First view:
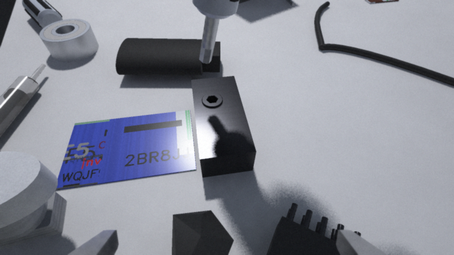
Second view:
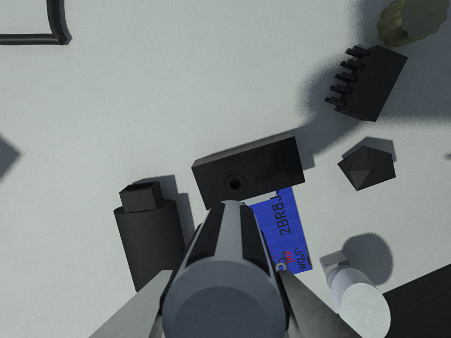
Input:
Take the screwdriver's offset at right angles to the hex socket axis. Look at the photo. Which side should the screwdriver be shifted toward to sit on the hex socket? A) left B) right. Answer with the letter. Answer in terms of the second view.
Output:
B

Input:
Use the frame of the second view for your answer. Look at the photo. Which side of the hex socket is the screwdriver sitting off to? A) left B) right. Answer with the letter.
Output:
A

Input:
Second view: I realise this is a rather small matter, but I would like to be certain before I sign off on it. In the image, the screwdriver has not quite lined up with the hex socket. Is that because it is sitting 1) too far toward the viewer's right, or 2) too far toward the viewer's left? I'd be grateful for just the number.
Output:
2

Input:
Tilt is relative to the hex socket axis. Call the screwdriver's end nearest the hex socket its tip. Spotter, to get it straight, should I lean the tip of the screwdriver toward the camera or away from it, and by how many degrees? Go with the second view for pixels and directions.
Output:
Toward the camera, 12°

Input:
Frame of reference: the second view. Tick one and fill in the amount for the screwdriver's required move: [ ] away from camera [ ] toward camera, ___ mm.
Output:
Toward camera, 4 mm

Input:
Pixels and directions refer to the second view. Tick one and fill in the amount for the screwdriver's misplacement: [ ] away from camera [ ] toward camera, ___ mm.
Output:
Away from camera, 4 mm

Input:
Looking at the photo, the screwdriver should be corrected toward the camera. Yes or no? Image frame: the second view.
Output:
Yes

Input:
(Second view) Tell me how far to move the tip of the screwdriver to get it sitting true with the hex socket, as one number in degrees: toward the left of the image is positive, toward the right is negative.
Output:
2°

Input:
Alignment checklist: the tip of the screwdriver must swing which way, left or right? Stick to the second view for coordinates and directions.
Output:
left

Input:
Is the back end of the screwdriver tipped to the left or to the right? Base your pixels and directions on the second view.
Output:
left
